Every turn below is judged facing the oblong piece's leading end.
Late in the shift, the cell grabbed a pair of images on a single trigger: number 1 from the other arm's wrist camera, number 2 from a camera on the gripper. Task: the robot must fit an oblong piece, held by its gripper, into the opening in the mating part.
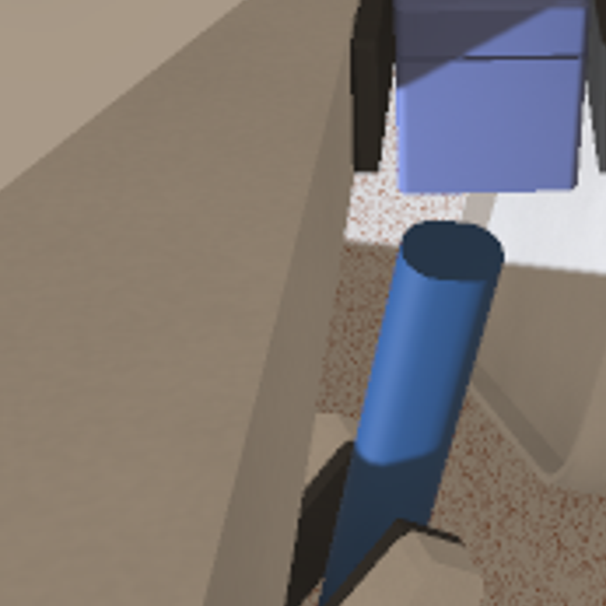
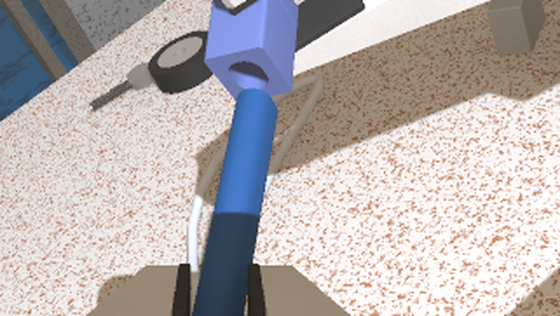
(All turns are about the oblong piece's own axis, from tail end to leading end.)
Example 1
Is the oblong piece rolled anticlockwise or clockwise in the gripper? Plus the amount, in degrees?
26 degrees clockwise
